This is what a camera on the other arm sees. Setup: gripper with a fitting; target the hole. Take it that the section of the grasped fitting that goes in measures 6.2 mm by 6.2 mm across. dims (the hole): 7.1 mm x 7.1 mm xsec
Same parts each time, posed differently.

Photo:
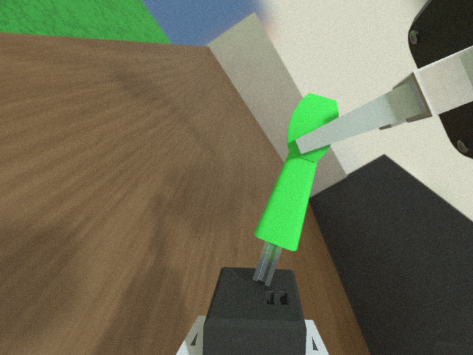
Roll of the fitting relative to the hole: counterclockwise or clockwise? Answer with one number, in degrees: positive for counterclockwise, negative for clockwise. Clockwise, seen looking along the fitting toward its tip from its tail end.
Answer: -11
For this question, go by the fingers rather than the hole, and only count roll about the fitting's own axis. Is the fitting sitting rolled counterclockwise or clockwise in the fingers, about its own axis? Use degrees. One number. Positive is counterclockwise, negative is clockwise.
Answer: 0
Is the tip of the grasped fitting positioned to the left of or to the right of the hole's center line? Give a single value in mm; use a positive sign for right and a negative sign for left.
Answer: -5
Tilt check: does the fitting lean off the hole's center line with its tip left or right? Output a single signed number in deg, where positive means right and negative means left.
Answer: -15
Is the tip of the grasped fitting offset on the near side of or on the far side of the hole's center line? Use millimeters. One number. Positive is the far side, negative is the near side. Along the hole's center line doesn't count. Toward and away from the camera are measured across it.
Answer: 7

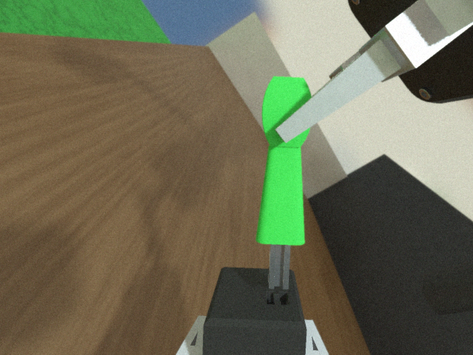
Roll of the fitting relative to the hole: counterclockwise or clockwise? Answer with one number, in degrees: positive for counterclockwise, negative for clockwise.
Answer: 0
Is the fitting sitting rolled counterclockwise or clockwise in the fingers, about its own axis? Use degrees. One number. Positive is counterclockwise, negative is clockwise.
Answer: 0
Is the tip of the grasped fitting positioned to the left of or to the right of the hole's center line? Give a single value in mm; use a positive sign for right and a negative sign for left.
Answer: 0
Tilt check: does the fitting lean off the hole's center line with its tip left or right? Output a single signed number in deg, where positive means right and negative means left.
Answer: 0
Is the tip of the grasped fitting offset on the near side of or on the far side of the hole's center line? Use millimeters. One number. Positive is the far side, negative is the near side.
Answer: 0

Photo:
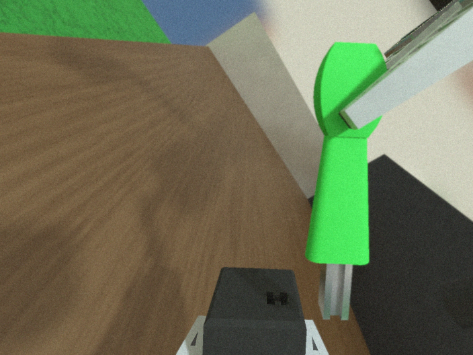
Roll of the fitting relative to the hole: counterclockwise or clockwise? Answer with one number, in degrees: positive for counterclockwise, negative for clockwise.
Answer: 0
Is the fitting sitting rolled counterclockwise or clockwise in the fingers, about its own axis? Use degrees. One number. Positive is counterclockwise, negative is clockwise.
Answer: 0
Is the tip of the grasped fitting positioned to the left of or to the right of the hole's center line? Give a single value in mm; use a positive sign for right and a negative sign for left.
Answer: 16
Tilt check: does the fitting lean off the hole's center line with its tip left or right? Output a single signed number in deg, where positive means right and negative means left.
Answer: 0
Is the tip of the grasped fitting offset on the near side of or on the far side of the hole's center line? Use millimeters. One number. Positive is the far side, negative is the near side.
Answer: -17

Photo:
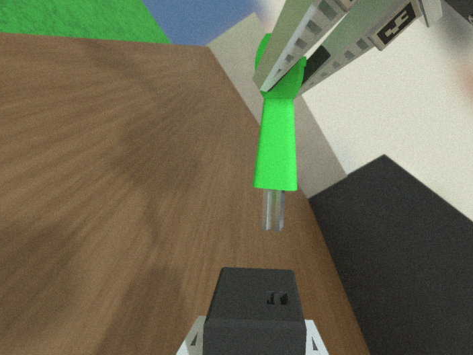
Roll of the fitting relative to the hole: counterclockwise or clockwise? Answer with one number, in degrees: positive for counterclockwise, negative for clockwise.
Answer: -16
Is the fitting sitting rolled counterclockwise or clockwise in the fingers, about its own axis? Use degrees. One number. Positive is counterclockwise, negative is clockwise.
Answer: 20
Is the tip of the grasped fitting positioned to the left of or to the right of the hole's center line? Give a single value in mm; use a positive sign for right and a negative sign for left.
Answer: -3
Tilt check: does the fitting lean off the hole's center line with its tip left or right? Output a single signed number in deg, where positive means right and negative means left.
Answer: 0
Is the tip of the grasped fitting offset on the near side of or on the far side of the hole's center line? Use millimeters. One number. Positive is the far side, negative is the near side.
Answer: 8

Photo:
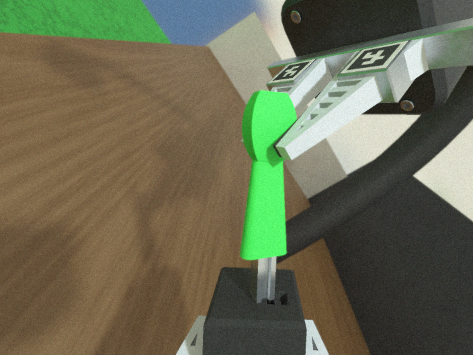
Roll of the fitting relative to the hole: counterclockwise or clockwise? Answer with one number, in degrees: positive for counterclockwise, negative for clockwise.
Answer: 24
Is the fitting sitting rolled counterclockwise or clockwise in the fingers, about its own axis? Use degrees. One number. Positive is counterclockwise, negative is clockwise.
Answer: -15
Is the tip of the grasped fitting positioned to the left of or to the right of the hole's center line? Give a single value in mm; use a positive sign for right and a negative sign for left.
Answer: -5
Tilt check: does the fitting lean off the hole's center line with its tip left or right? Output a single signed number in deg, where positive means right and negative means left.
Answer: 0

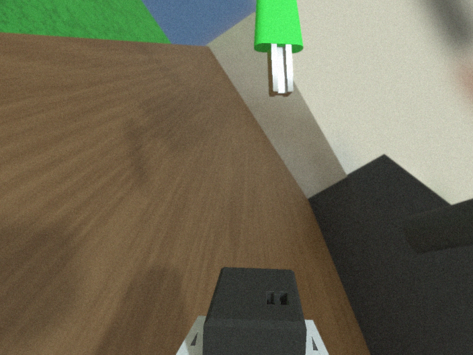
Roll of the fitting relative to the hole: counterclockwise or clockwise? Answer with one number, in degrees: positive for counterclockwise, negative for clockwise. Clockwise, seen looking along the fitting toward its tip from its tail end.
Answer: 11
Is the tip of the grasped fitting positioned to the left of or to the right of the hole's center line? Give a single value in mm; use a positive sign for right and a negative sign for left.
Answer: -2
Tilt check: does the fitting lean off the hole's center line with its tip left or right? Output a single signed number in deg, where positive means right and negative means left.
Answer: 5
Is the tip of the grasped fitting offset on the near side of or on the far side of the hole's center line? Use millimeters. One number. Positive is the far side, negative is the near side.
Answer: 0

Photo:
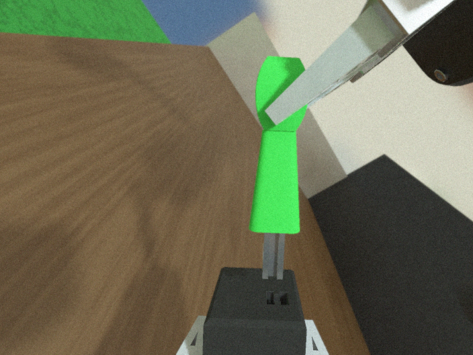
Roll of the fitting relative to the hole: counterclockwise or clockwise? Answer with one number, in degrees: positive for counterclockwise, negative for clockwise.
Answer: 1
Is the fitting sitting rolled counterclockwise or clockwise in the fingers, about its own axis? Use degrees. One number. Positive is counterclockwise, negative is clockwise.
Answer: 8
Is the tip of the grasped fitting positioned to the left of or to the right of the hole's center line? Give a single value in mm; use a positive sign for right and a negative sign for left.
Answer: -2
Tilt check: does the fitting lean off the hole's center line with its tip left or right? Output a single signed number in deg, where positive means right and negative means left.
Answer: 0
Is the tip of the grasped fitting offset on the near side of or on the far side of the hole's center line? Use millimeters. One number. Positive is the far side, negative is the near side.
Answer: -3

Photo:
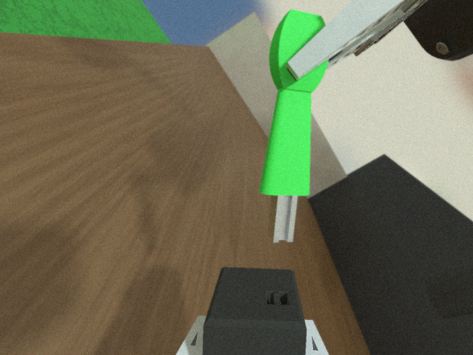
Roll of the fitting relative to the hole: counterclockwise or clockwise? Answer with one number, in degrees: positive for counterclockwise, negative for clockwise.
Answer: 16
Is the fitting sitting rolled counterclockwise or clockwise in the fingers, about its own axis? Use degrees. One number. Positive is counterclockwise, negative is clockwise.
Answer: 16
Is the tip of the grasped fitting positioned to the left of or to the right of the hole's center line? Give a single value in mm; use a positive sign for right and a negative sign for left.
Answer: 0
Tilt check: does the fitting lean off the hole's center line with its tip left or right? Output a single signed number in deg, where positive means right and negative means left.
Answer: -3
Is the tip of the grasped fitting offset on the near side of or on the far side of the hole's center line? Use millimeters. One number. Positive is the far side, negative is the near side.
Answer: -3
